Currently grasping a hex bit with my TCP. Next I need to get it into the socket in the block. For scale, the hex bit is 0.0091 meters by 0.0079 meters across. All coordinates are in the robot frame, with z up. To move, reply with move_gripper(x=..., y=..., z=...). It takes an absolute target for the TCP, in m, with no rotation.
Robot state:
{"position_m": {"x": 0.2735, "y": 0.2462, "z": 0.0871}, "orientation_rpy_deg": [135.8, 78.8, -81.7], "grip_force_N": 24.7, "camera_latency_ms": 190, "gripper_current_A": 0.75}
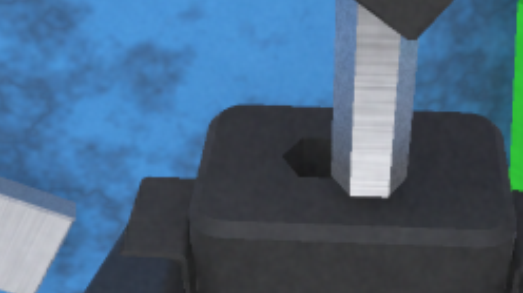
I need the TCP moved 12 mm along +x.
move_gripper(x=0.2855, y=0.2462, z=0.0871)
